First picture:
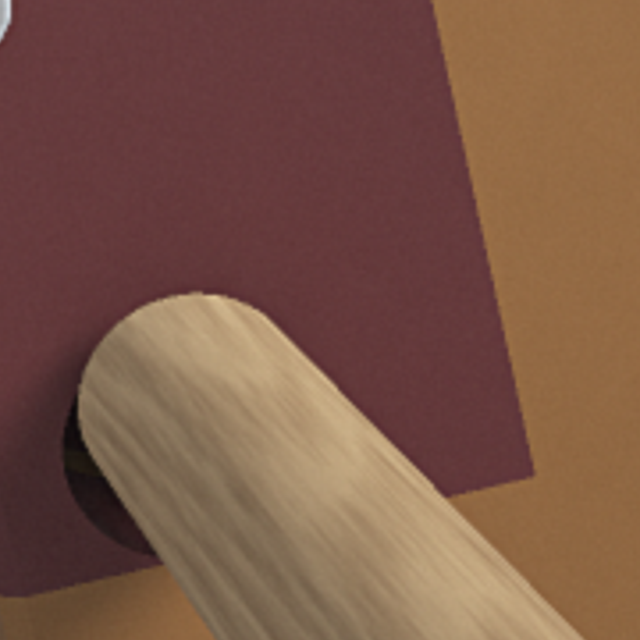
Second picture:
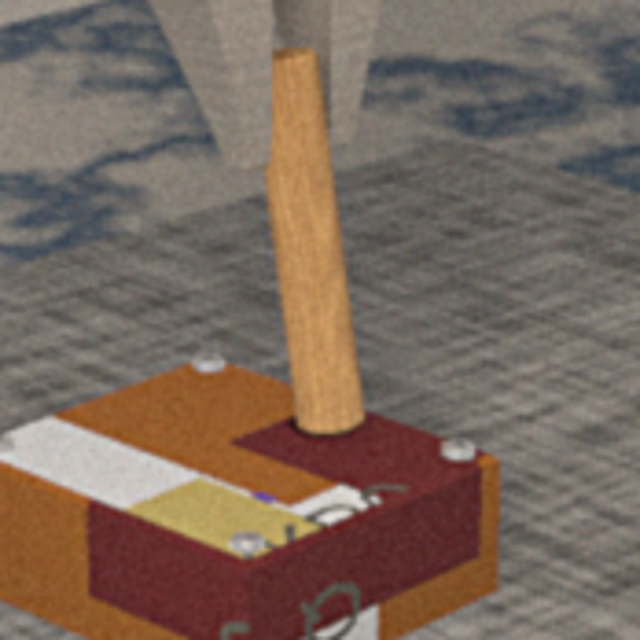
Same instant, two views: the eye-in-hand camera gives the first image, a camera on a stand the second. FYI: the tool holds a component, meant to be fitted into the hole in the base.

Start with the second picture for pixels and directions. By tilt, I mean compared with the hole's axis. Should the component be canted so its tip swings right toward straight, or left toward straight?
Left

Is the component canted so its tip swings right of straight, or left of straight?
Right

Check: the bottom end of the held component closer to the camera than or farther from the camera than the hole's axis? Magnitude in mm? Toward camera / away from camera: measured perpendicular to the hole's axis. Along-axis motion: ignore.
Closer, 2.9 mm

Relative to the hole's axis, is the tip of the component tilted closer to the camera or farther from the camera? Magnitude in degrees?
Closer, 4.7°

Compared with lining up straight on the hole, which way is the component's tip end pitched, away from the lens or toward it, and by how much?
Toward the lens, 4.7°

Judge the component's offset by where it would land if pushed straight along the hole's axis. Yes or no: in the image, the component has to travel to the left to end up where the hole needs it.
Yes

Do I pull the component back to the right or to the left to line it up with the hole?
left
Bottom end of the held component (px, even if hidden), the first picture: (184, 393)
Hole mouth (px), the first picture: (178, 447)
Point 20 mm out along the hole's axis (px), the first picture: (268, 541)
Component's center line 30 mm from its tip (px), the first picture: (369, 620)
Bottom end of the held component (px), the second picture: (331, 424)
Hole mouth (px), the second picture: (321, 423)
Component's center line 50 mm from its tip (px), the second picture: (298, 169)
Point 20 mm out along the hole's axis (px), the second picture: (322, 325)
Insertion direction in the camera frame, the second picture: [0.03, 0.94, 0.34]
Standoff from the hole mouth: 1.0 mm
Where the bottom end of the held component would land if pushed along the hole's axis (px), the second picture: (331, 429)
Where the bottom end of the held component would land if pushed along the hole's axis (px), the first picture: (180, 389)
